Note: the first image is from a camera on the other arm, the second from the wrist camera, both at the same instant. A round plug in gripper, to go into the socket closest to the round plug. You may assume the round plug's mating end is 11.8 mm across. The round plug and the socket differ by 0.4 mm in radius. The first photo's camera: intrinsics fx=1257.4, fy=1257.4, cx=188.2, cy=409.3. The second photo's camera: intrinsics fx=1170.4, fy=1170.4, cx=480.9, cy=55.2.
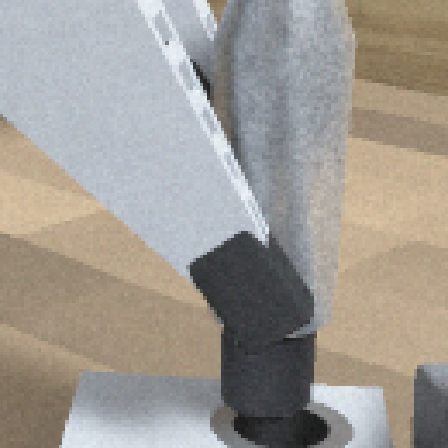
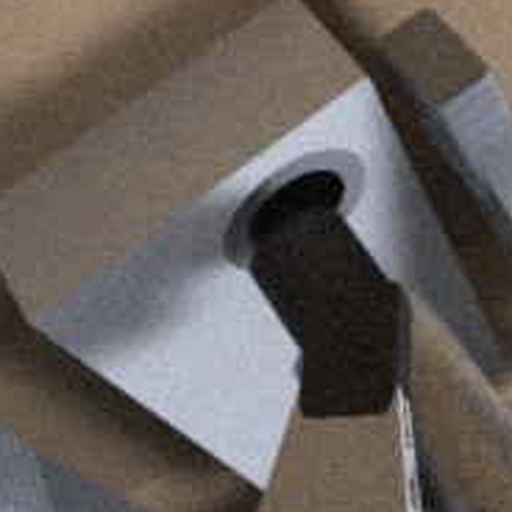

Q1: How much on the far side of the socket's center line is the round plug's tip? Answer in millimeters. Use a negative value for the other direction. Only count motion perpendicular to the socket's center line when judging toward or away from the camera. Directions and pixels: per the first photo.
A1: 1.1
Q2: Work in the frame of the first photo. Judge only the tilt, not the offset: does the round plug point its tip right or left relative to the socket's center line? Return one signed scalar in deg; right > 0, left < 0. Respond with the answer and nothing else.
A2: 1
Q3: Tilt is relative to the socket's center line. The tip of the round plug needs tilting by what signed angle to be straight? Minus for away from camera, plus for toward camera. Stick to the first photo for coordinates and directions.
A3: +6°
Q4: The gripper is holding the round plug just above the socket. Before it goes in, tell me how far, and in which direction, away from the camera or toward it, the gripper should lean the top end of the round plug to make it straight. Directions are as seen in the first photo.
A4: 6 degrees, away from the camera
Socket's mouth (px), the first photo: [281, 426]
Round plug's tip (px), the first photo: [265, 404]
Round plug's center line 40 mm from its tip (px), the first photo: [281, 100]
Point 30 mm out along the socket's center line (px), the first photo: [300, 200]
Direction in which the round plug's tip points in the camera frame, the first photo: [-0.01, 0.85, 0.53]
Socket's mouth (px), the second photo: [297, 211]
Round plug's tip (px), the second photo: [288, 233]
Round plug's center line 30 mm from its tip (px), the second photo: [445, 458]
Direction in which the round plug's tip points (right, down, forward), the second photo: [-0.59, -0.67, 0.45]
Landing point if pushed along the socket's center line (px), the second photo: [277, 218]
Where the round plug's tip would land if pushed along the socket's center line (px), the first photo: [263, 421]
